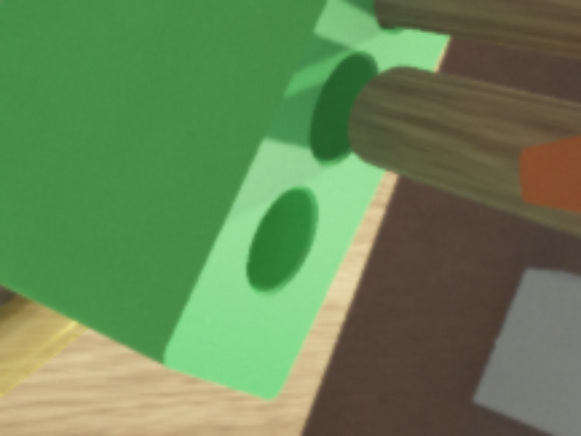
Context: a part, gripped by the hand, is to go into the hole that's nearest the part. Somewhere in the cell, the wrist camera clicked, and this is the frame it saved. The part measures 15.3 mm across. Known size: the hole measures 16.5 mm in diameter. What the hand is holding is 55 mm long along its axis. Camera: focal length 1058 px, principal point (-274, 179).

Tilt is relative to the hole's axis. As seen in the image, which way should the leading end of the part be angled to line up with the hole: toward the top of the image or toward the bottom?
bottom
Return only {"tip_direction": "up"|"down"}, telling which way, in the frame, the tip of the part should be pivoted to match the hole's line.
{"tip_direction": "down"}
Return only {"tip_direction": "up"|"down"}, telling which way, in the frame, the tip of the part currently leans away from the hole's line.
{"tip_direction": "up"}
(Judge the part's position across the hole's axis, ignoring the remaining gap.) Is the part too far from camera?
Yes
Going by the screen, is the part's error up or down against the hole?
The error is up on the screen.
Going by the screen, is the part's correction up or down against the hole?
The correction is down on the screen.
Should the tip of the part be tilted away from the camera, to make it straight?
No
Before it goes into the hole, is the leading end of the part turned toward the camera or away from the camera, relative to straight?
away
